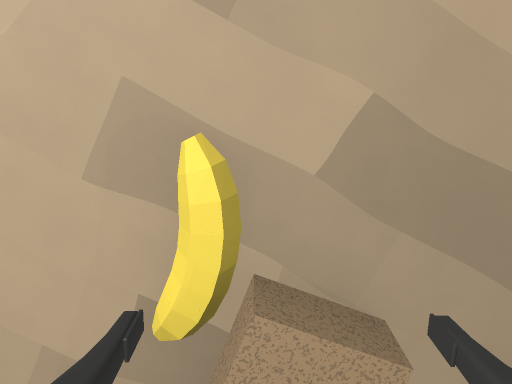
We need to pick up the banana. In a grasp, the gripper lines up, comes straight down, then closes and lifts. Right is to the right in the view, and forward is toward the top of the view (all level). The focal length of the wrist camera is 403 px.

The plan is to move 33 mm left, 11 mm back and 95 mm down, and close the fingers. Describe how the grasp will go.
It's held firmly, and lifts cleanly.

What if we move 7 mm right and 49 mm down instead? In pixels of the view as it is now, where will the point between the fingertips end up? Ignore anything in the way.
(295, 256)

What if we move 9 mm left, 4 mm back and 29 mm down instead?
(254, 288)

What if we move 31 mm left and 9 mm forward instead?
(177, 291)

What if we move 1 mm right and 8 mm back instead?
(287, 346)
